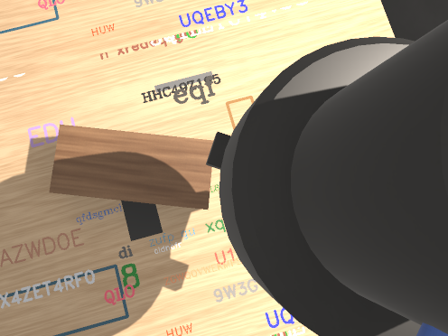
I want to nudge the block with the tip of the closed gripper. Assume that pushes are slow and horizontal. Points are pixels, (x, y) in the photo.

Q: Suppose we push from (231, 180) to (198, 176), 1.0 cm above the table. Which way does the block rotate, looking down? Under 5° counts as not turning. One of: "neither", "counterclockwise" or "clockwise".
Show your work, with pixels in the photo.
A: In the photo, it goes mostly left.
The center of mass is at (135, 168).
The push's line passes through the center of mass.
Pushing left, through the center of mass, slides it with almost no turn.
Answer: neither
